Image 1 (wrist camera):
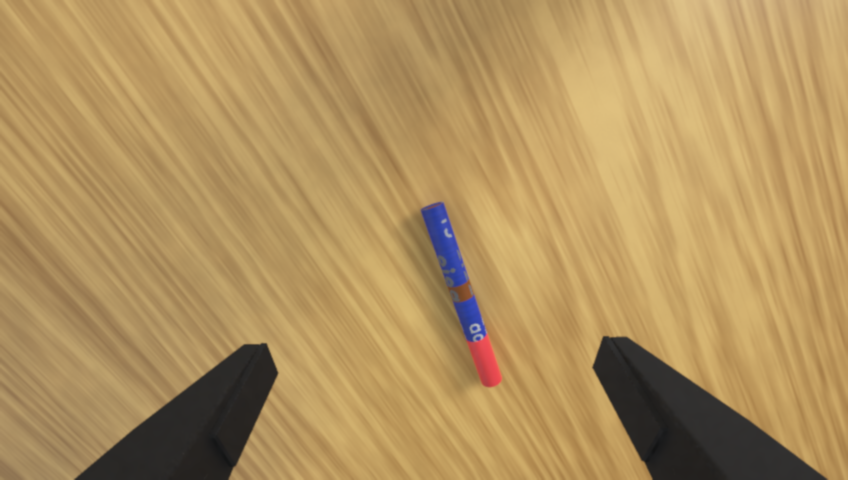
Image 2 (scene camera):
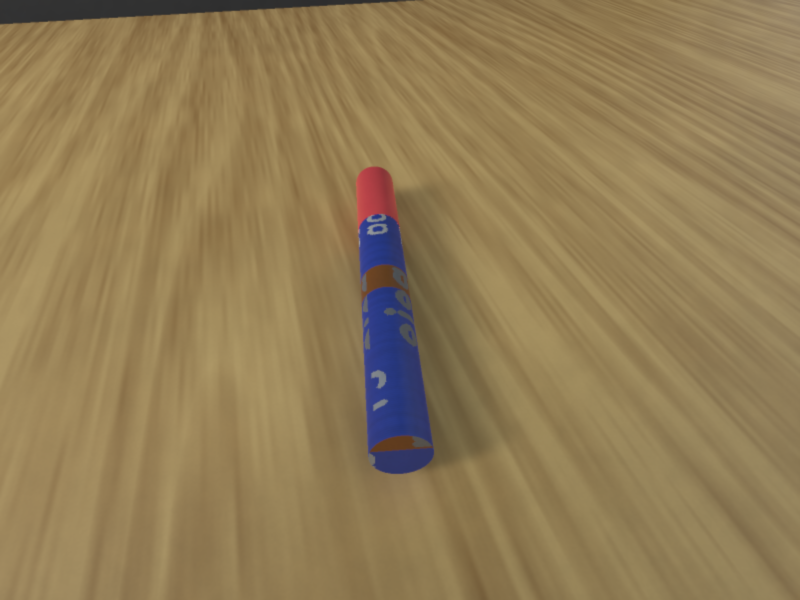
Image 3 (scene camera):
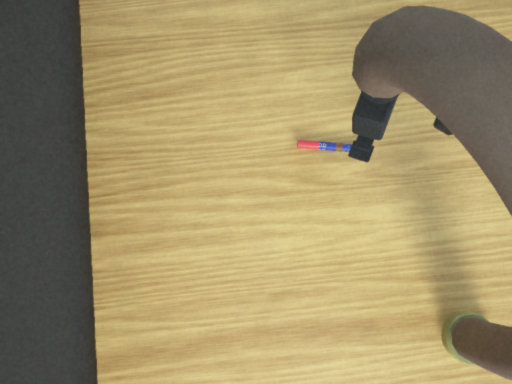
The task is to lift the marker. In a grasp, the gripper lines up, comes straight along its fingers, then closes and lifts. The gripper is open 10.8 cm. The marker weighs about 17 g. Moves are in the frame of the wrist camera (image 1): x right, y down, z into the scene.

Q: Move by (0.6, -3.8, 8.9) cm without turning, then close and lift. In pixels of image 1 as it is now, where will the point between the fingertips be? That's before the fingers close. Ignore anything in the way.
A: (438, 240)

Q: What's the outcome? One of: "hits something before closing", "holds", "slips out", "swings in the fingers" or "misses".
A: misses

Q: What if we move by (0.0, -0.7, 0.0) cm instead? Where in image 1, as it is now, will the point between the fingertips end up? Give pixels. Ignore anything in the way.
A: (433, 334)
